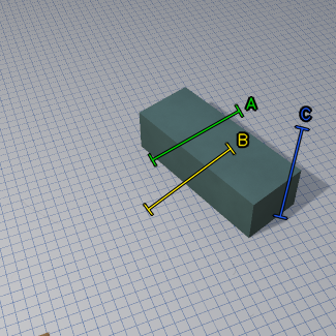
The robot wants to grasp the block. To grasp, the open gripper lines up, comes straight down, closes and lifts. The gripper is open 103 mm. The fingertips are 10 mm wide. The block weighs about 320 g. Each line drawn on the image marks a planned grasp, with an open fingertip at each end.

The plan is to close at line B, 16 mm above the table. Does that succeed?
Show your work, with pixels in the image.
Open fingertips: [148, 209] and [230, 148]
Way in: a finger hits the block at [237, 128].
Answer: No
